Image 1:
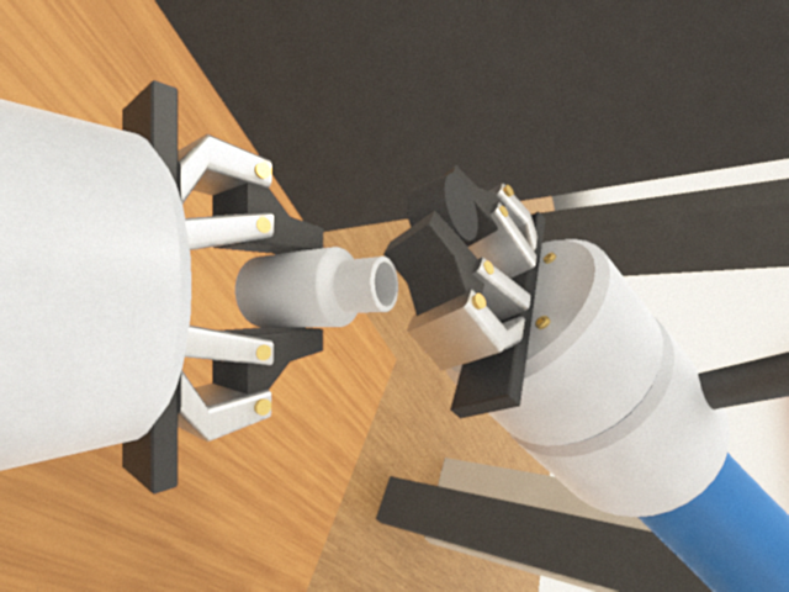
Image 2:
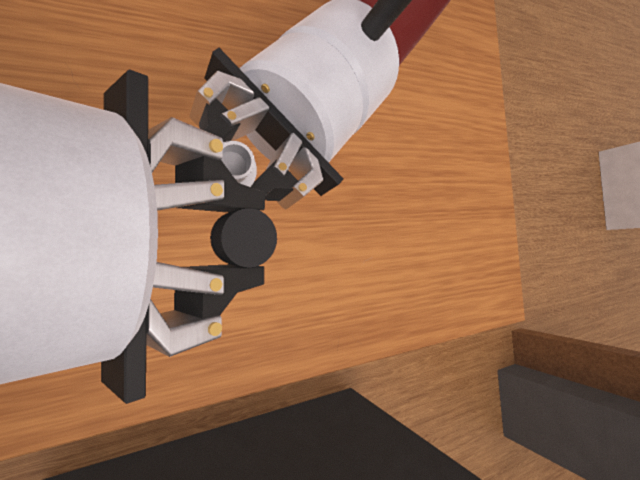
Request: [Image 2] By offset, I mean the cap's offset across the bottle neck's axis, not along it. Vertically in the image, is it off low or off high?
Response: Low
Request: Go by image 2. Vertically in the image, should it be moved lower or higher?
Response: Higher
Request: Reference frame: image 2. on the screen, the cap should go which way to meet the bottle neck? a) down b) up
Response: b
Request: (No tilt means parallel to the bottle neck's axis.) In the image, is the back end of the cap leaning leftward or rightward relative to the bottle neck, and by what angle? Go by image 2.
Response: Rightward, 11.4°
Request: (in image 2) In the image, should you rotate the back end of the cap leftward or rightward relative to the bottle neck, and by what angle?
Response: Leftward, 11.4°
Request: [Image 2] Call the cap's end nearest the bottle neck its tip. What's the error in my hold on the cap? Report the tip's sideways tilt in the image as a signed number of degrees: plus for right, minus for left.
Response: -11.4°
